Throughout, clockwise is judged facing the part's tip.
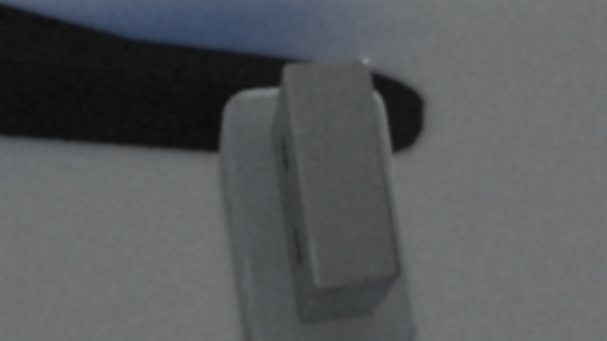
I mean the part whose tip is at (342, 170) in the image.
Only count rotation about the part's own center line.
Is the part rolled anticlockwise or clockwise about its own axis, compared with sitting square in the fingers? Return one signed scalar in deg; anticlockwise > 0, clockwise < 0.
10.0
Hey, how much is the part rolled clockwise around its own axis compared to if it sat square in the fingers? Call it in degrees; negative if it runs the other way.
-10.0
